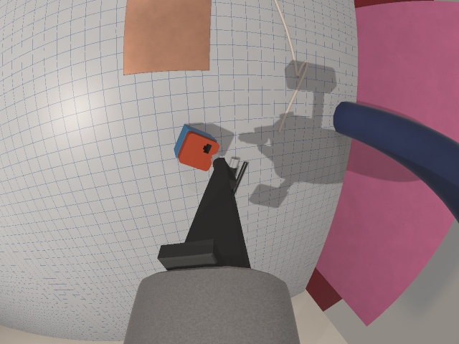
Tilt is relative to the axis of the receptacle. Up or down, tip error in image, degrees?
Up 5°
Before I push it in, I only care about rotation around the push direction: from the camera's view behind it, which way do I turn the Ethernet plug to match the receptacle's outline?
Clockwise
